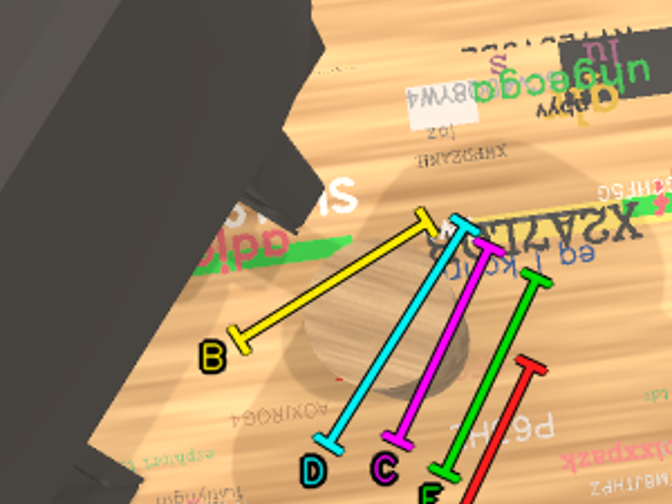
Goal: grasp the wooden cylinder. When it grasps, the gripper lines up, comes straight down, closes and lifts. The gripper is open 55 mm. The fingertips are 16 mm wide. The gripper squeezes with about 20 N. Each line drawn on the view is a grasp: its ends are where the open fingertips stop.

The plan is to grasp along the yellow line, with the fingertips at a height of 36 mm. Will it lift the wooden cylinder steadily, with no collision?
No.
